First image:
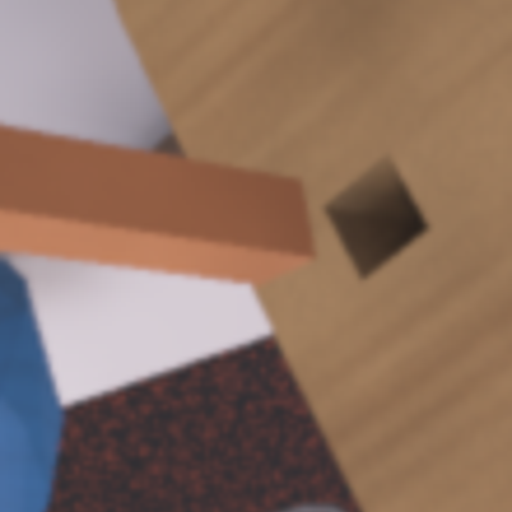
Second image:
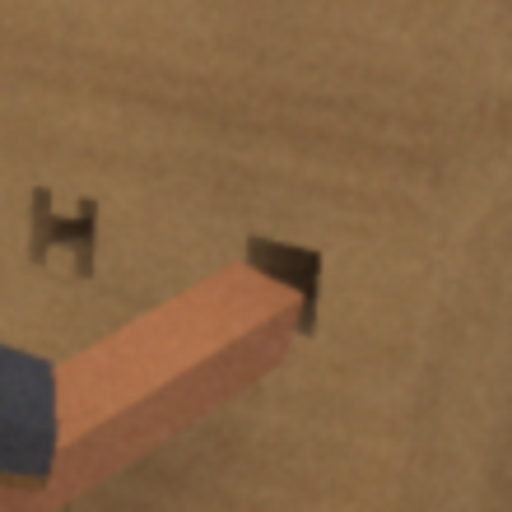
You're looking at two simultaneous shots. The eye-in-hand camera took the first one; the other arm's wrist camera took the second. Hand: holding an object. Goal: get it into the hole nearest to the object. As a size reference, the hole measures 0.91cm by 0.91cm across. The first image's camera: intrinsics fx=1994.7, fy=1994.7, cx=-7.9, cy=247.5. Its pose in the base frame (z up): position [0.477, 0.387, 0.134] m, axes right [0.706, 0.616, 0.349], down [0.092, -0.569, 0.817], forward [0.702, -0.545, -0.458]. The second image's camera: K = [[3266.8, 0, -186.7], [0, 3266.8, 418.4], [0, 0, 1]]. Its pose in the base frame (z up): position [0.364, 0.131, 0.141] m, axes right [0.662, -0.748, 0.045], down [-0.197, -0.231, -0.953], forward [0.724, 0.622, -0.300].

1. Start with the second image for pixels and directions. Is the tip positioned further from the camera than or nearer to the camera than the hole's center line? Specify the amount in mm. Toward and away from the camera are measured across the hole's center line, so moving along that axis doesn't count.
Nearer, 3.9 mm

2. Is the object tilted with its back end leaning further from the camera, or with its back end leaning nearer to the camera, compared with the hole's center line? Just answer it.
Nearer

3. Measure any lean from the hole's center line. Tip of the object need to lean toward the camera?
Yes

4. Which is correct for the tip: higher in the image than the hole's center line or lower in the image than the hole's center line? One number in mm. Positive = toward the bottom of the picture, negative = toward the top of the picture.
1.9

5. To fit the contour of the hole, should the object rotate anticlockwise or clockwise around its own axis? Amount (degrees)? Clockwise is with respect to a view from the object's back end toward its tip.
Anticlockwise, 16°

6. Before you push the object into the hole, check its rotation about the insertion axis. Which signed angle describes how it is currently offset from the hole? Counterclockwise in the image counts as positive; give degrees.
-16°
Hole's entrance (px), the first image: (375, 217)
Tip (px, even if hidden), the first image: (283, 233)
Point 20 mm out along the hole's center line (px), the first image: (248, 194)
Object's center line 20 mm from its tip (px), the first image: (122, 208)
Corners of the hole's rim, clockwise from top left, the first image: (322, 206), (388, 152), (430, 228), (362, 281)
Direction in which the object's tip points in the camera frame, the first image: [0.80, 0.11, 0.59]
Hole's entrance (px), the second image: (280, 286)
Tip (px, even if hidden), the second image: (262, 311)
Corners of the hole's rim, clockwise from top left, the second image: (247, 234), (322, 251), (314, 338), (240, 319)
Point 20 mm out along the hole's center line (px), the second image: (166, 320)
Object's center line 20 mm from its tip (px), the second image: (162, 372)
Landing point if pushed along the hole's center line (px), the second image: (316, 294)
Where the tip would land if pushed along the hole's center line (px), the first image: (343, 243)

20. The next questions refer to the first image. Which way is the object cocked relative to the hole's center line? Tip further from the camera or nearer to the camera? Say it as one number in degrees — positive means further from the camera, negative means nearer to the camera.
-9

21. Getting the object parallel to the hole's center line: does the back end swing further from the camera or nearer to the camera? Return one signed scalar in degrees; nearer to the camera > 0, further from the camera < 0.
9
